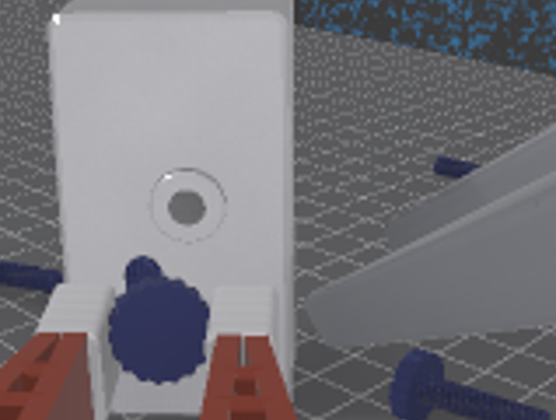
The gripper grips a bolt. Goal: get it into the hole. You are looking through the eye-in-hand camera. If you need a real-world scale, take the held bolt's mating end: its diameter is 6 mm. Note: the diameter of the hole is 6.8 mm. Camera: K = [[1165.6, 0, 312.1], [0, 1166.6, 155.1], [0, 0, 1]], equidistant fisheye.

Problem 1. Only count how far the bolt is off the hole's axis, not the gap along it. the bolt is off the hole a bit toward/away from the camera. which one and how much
away, 2 mm
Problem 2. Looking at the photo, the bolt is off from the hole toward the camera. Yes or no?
No
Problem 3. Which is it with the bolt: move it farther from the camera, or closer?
Move it closer to the camera, 2 mm.
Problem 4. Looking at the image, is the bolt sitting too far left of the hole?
Yes
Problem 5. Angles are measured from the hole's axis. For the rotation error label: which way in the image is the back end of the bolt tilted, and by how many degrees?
Right, 10.0°
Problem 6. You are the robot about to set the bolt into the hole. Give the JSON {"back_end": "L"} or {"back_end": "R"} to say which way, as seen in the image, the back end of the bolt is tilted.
{"back_end": "R"}
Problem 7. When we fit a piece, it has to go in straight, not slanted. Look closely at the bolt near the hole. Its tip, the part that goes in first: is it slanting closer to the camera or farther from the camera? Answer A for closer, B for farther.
B
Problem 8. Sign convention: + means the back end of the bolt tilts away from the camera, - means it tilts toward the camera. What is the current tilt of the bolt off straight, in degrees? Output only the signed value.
-11.2
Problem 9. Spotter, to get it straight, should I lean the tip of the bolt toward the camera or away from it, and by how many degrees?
Toward the camera, 11.2°
